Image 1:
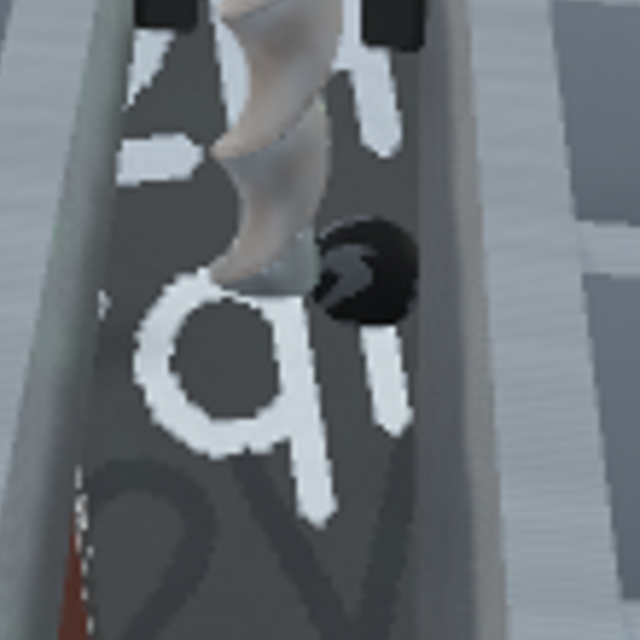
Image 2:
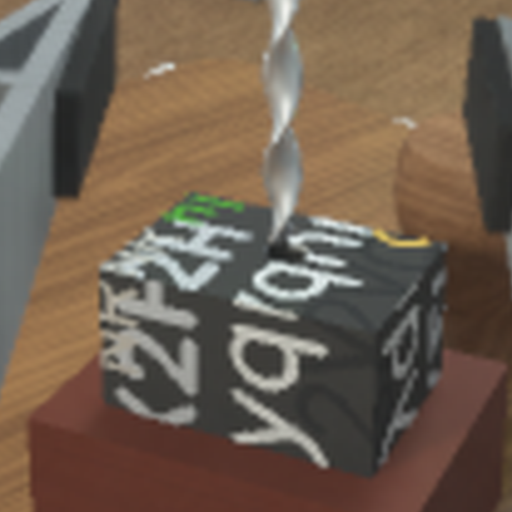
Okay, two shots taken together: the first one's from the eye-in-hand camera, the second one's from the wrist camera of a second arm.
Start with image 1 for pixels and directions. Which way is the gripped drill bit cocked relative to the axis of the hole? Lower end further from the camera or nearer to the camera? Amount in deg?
0.1° nearer

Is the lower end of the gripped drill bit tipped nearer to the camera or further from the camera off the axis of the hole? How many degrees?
0.1° nearer

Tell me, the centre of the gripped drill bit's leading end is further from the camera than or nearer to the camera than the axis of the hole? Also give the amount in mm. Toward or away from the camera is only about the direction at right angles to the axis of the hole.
3.6 mm nearer

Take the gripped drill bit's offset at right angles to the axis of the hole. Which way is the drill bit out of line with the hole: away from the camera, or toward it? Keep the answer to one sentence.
It is out of line toward the camera.

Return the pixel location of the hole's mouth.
(366, 272)

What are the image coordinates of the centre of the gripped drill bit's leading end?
(262, 275)

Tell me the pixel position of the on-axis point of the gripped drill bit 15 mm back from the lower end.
(270, 156)

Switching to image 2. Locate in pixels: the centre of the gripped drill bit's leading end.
(281, 236)

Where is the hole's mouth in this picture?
(286, 252)

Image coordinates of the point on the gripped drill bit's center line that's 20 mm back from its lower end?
(281, 113)

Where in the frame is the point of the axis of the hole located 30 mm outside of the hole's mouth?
(287, 71)

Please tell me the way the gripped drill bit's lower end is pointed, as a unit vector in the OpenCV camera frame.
[0.02, 0.95, 0.30]

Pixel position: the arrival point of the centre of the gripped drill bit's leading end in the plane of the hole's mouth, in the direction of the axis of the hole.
(281, 272)

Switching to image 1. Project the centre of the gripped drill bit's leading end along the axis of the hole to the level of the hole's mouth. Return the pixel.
(258, 319)
